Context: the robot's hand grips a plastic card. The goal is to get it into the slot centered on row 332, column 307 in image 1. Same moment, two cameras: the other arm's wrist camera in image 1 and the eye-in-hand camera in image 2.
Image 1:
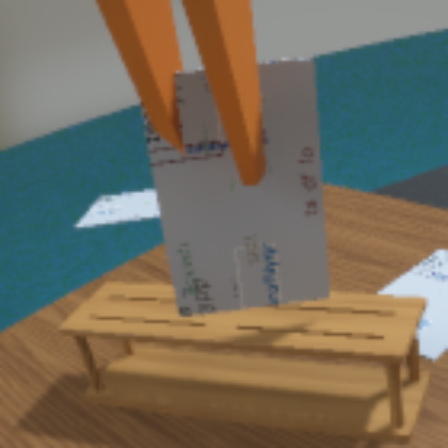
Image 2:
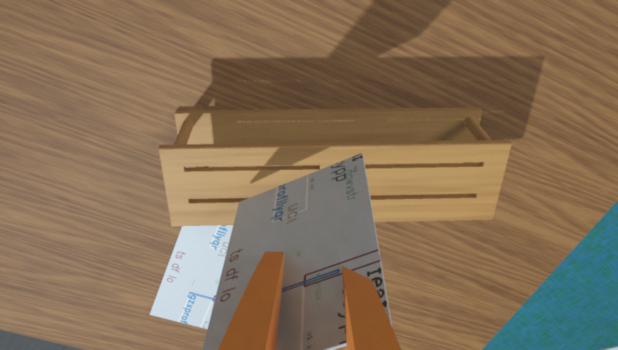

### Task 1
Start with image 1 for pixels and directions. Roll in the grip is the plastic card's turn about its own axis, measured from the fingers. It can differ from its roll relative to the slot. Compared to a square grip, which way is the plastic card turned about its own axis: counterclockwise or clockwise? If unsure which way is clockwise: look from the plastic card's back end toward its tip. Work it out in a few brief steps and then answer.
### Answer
Across its tip, its midline runs from (183, 316) to (326, 298)
Square in the fingers, that would run from (191, 300) to (323, 315)
So it's rolled about 26° counterclockwise
So: counterclockwise

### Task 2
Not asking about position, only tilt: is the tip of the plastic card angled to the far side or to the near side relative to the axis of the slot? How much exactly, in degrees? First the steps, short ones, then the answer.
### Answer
If it were straight, the plastic card would be seen about 61° from end-on
It's seen about 59° from end-on
Its back end leans 61 - 59 = 2° to the near side, so its tip points to the far side
So: 2° to the far side

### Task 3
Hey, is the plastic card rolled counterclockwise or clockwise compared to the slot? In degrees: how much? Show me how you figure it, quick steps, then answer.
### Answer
Across its tip, its midline runs from (183, 316) to (326, 298)
Matched to the slot, that would run from (191, 300) to (323, 315)
So it's rolled about 26° counterclockwise
So: 26° counterclockwise

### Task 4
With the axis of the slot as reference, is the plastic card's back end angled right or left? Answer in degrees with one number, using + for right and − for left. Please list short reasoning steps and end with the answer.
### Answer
Tip at (254, 307)
50 mm back along its center line: (237, 175)
If it were straight, that would be at (228, 175)
The difference has a component of 9.0 px right
At about 3.11 px/mm, that's 9.0 / 3.11 = 2.9 mm
Its back end leans asin(2.9 / 50) = 3° that way, so its tip points left
So: 3

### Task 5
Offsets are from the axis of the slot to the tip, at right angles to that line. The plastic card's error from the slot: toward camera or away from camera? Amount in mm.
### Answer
Away from camera, 8.6 mm.

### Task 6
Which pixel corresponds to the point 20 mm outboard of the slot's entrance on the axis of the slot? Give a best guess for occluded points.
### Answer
(299, 282)

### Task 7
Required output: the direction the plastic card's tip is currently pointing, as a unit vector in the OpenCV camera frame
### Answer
[0.04, 0.82, 0.57]

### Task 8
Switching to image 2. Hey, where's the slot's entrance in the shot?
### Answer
(252, 168)

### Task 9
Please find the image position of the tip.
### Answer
(299, 178)

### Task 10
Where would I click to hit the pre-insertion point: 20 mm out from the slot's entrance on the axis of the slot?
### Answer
(249, 194)

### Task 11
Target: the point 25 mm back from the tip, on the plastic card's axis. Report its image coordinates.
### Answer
(296, 215)

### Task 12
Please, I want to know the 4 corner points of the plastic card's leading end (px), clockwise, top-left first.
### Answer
(242, 200), (358, 153), (359, 155), (243, 202)

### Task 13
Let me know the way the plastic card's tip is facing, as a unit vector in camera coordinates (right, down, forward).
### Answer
[0.02, -0.51, 0.86]

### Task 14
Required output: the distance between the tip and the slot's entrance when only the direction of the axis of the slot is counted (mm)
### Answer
8.8

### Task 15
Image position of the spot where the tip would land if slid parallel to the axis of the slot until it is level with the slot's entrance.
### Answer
(298, 167)

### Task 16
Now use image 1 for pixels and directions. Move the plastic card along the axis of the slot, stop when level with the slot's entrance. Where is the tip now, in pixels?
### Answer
(258, 328)
